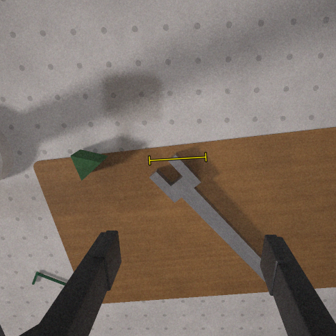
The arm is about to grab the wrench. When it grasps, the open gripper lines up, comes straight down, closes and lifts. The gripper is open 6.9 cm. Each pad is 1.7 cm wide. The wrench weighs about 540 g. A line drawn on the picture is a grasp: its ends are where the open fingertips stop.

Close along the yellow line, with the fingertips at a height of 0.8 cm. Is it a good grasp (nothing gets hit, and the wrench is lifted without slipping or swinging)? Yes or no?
No
